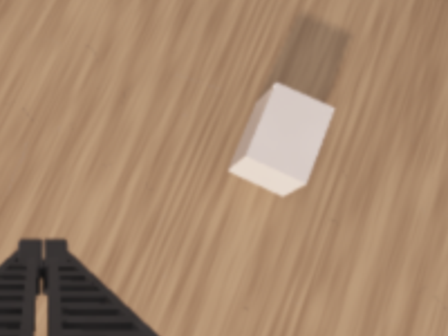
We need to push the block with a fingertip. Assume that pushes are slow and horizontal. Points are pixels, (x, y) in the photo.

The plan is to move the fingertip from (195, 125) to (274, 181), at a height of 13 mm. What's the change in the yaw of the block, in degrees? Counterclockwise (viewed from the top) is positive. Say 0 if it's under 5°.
55
